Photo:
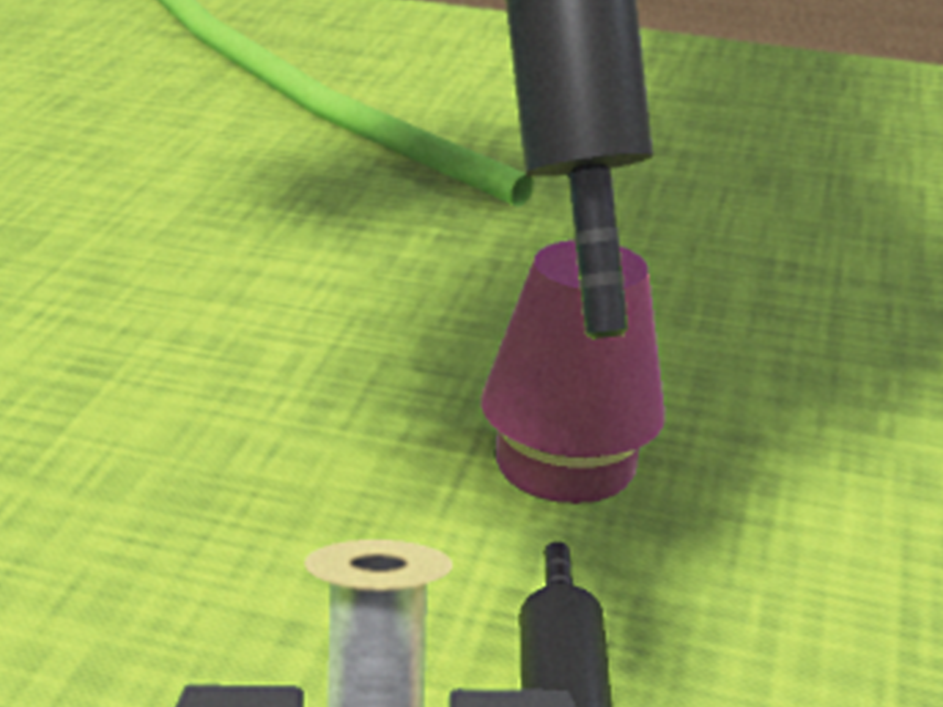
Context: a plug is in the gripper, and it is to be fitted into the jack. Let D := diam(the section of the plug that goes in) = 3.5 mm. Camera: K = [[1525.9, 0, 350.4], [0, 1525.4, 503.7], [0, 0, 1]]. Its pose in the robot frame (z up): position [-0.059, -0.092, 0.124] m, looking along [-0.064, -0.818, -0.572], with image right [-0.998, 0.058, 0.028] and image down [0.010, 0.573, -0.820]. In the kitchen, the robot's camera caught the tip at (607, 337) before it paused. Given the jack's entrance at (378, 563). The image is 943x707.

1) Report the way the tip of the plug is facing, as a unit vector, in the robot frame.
[-0.12, 0.51, -0.85]
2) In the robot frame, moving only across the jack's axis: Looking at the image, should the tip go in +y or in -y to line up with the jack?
+y
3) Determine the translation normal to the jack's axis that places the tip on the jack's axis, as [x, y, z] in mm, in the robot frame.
[20.9, 26.4, 8.7]
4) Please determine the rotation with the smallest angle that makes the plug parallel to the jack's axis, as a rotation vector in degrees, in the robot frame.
[-13, -6, -2]
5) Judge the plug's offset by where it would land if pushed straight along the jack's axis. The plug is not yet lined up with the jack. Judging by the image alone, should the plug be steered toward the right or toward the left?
Toward the left
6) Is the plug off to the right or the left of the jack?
It's off to the right.
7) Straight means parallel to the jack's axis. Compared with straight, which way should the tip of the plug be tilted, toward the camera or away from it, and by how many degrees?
Away from the camera, 11°
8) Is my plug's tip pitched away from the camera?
No.
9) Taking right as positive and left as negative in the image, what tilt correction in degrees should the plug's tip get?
-9°
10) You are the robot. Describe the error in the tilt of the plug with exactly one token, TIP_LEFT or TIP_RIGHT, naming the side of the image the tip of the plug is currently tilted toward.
TIP_RIGHT
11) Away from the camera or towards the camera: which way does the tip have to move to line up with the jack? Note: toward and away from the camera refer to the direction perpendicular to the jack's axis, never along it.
Towards
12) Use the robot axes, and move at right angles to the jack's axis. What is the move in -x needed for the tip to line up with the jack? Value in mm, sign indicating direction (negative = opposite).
-20.9
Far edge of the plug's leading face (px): (607, 337)
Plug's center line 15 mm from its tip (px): (587, 152)
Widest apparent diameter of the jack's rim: 59 px
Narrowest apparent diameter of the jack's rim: 19 px
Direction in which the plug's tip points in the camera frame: [0.12, 0.99, 0.08]
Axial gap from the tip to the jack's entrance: 9.7 mm
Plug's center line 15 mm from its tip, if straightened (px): (618, 149)
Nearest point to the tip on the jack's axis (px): (380, 418)
